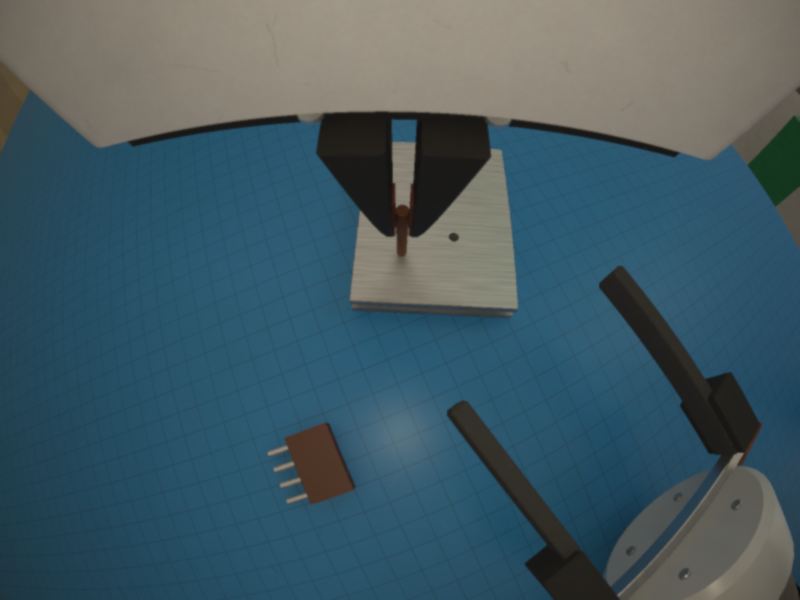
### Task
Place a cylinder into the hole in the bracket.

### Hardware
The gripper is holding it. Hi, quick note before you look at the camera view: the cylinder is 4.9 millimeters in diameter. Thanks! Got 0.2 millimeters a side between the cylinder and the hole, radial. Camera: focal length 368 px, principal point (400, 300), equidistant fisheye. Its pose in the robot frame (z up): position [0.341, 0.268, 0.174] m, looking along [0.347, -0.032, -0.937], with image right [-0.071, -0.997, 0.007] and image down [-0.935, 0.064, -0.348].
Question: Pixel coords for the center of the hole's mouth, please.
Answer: (453, 237)
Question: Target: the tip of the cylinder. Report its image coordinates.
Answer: (401, 251)
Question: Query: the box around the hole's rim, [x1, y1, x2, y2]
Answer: [448, 232, 459, 241]
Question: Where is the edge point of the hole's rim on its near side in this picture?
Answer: (453, 241)
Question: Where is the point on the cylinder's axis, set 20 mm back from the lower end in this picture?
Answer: (401, 237)
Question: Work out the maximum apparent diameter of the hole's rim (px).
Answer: 11
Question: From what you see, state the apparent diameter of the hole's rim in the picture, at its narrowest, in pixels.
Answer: 9
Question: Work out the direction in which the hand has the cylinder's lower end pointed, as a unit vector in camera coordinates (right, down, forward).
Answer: [0.00, 0.20, 0.98]
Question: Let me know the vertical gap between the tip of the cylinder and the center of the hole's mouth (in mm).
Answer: 2
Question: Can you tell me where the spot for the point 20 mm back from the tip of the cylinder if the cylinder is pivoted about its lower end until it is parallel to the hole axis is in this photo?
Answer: (402, 230)
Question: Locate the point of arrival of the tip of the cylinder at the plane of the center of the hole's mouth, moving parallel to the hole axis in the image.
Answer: (401, 253)
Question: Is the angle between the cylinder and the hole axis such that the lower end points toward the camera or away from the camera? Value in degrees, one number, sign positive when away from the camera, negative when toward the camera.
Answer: 9
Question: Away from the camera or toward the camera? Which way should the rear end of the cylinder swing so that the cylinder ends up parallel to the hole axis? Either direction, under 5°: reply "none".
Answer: Away
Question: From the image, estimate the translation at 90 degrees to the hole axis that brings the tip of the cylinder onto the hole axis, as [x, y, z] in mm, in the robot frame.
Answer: [7.7, -26.9, 0.0]
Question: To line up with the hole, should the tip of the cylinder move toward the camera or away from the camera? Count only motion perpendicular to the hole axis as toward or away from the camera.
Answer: Away
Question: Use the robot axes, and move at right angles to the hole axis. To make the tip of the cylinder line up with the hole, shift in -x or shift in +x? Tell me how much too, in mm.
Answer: 8 mm +x
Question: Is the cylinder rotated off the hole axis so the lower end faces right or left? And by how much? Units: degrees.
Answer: 1° left
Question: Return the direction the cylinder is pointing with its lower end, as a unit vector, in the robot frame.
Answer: [0.16, -0.02, -0.99]
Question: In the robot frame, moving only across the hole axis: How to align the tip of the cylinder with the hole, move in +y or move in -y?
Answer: -y
